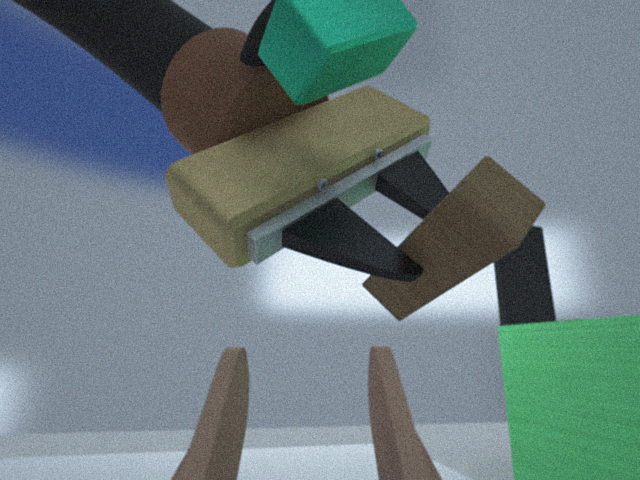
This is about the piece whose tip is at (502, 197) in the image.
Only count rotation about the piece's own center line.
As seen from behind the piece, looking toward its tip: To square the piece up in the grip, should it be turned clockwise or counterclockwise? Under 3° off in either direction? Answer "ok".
Counterclockwise
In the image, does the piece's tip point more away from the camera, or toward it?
Toward
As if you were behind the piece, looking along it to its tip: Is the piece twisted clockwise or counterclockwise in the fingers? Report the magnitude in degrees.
7° clockwise
